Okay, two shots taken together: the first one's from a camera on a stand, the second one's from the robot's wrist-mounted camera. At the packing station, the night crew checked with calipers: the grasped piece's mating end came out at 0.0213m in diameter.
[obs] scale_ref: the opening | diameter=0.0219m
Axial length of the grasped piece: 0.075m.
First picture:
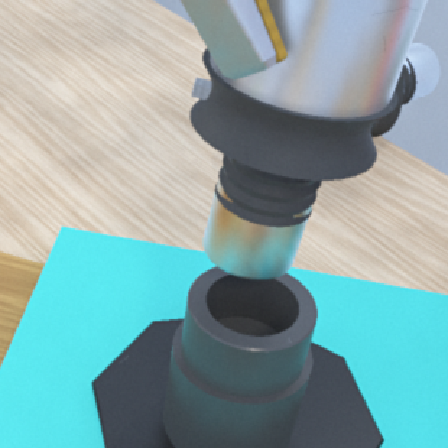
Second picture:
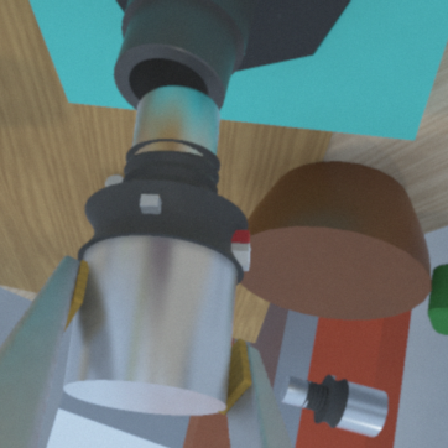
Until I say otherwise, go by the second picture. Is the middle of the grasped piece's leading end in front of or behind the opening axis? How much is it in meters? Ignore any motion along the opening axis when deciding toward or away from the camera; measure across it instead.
0.0050 m in front
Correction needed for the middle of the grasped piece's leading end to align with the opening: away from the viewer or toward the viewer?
away
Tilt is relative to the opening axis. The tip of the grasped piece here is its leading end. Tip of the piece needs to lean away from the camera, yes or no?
Yes
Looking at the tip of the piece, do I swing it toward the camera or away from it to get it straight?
Away
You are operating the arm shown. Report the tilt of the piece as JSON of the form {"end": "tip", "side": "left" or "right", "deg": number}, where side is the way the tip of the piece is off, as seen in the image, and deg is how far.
{"end": "tip", "side": "left", "deg": 8}
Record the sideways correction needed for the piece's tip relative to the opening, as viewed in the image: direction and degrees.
Right, 8°
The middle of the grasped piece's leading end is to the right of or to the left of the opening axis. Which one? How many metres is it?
0.0043 m right
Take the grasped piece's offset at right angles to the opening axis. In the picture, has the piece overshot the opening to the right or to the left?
It has overshot to the right.
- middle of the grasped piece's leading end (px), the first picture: [247, 254]
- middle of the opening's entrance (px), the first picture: [252, 303]
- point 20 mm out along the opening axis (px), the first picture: [267, 235]
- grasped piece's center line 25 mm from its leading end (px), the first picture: [275, 157]
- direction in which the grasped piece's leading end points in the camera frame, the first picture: [-0.15, 0.76, 0.63]
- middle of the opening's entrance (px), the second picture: [168, 88]
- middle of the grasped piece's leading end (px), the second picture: [179, 111]
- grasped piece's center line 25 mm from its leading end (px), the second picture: [168, 199]
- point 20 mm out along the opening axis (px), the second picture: [149, 150]
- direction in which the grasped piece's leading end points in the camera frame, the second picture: [0.11, -0.96, 0.28]
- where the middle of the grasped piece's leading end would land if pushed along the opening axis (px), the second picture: [187, 81]
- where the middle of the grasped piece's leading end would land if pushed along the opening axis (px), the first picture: [240, 285]
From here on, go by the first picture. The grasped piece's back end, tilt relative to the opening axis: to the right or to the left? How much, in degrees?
4° right
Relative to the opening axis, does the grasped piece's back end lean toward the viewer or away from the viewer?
away
